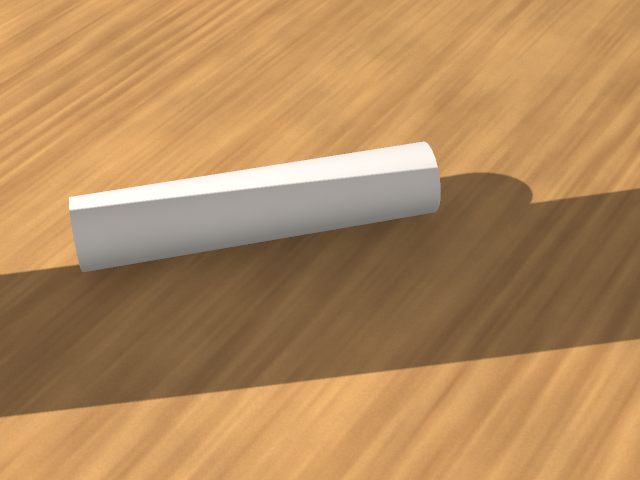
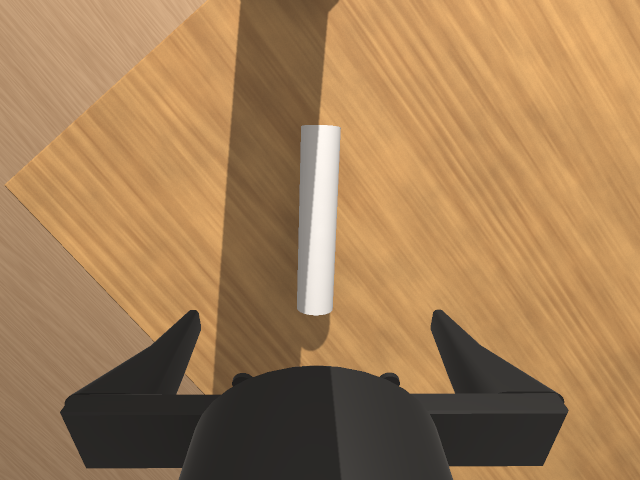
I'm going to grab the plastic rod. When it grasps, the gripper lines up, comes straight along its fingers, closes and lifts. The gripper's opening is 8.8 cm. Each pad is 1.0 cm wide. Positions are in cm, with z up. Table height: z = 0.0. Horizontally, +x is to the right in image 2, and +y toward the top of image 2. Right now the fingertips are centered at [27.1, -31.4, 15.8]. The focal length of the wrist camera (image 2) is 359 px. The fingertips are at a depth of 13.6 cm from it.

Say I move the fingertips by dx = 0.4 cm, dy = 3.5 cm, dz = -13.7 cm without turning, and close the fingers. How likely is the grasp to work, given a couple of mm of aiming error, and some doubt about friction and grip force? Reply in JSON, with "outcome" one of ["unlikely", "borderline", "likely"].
{"outcome": "borderline"}

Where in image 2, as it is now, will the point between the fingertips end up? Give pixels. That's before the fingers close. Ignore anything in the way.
[321, 196]
